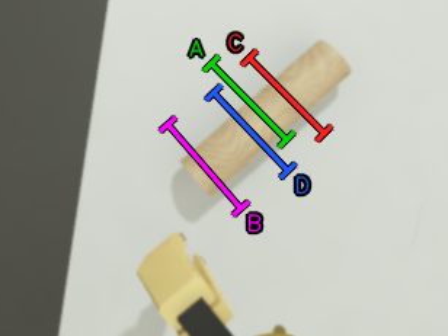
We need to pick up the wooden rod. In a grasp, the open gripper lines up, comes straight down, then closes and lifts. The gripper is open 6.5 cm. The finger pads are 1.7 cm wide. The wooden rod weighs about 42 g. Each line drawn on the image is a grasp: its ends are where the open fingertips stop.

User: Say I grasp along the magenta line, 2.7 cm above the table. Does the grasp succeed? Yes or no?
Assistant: No
